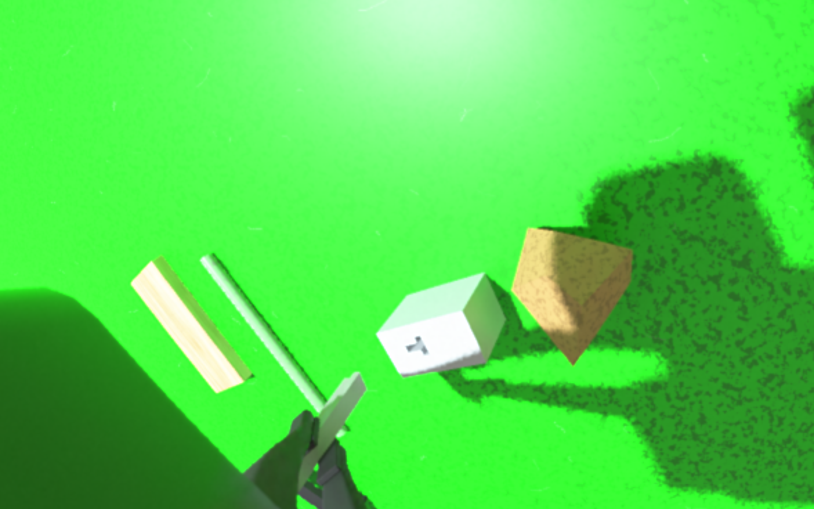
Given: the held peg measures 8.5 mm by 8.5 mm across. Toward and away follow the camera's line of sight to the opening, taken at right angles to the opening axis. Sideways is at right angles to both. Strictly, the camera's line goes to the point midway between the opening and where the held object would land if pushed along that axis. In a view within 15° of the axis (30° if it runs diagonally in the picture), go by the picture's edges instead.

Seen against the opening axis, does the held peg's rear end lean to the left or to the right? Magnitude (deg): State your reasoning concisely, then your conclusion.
Tip at x=354, y=380
20 mm back along its center line: x=331, y=414
If it were straight, that would be at x=330, y=413
The difference has a component of 1.3 px to the right
At about 2.69 px/mm, that's 1.3 / 2.69 = 0.5 mm
Its rear end leans asin(0.5 / 20) = 1° that way, so its tip points to the left
=> 1° right
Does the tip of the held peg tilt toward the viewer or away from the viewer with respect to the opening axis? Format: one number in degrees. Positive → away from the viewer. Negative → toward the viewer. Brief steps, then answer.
If it were straight, the held peg would be seen about 49° from end-on
It's seen about 49° from end-on
Its rear end leans 49 - 49 = 0°
=> 0
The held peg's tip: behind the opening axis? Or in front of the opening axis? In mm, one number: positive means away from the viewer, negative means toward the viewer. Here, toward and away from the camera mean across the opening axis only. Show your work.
Tip at x=354, y=380, opening at x=415, y=347
Gap along the axis ≈ 11.2 mm
Pushed straight in, it lands at x=367, y=364
Its miss has a component of 42.0 px away from the viewer
Scale that way ≈ 1.81 px/mm
Offset = 42.0 / 1.81 = 23.2 mm
=> 23.2
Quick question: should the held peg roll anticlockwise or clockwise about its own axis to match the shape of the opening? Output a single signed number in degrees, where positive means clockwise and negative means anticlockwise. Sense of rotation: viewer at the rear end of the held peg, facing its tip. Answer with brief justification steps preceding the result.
Across its tip, its midline runs from x=350, y=372 to x=358, y=389
Matched to the opening, that would run from x=349, y=372 to x=360, y=388
So it's rolled about 10° clockwise
=> -10
